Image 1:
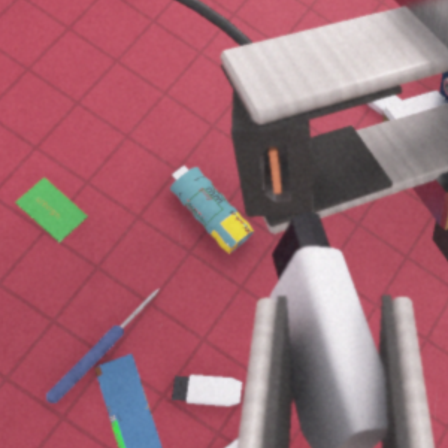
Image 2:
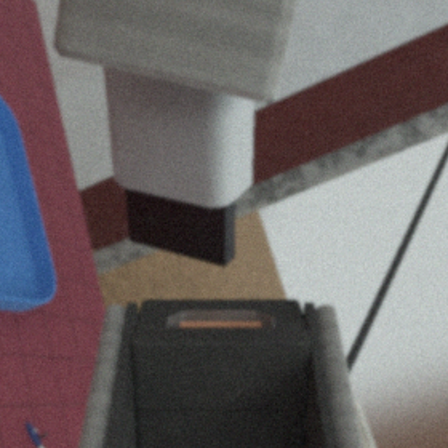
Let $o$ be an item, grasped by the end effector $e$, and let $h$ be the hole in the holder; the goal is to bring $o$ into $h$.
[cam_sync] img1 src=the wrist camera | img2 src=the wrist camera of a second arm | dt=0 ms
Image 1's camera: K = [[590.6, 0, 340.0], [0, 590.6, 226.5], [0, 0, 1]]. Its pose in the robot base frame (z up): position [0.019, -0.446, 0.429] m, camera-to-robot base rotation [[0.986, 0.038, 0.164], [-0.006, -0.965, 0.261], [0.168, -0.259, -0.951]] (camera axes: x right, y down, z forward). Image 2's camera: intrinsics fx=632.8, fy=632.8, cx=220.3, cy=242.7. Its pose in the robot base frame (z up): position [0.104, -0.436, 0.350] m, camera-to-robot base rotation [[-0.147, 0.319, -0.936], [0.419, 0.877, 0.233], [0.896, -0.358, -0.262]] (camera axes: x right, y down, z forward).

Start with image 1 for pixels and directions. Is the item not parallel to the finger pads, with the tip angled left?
Yes
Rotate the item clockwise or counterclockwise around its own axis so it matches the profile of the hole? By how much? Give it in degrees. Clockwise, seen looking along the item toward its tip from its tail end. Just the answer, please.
27 deg counterclockwise
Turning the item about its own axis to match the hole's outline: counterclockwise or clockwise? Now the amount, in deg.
27 deg counterclockwise
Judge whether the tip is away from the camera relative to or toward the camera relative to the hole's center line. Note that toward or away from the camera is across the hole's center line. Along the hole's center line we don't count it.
Away
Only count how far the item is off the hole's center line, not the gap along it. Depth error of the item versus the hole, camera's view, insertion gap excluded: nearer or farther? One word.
farther
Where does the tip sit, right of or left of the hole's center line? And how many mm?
2.6 mm right
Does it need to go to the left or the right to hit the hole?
left
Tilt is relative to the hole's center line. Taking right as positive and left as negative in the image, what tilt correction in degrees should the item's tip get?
11°
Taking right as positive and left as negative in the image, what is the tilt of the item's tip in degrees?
-11°
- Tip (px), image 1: [292, 237]
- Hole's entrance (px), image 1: [275, 175]
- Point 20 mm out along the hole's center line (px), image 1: [278, 260]
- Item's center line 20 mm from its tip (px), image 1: [320, 329]
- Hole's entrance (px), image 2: [220, 318]
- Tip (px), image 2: [184, 247]
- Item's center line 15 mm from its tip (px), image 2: [180, 137]
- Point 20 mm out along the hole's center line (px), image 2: [220, 177]
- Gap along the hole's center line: 11.4 mm
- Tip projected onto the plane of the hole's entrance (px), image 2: [186, 326]
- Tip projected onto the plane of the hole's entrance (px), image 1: [289, 192]
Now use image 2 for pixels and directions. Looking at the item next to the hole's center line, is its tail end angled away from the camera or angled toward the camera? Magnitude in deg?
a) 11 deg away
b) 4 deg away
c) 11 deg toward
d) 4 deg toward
c
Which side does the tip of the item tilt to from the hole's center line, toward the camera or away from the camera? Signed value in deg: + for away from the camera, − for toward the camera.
11
